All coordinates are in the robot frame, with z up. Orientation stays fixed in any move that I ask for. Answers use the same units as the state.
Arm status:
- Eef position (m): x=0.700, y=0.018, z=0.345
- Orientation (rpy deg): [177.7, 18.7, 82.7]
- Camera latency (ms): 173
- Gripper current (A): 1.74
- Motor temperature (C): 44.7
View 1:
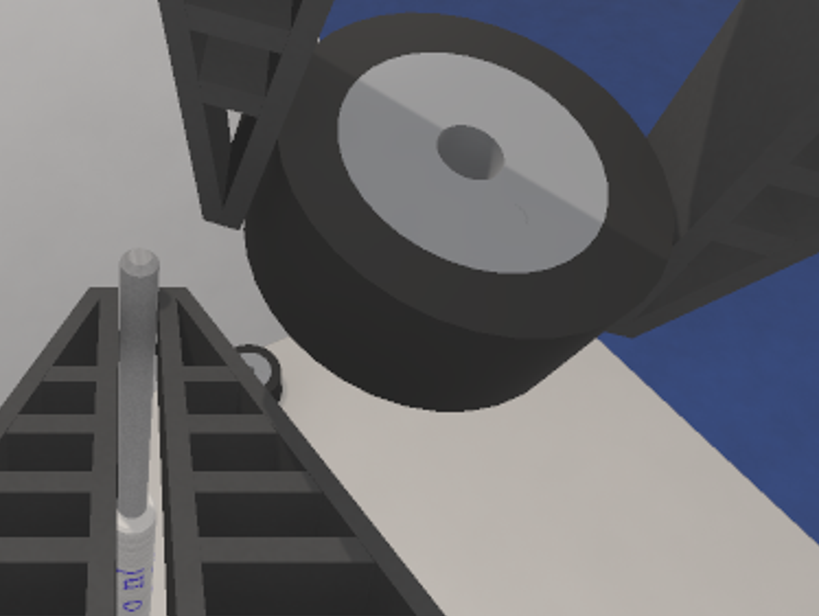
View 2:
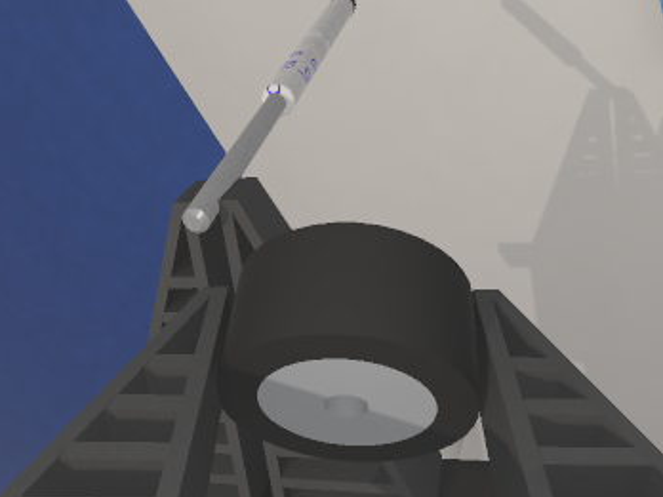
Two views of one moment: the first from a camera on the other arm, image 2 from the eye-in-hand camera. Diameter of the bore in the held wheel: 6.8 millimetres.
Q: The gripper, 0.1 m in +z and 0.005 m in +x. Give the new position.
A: x=0.705, y=0.018, z=0.445
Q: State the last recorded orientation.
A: [177.7, 18.7, 82.7]
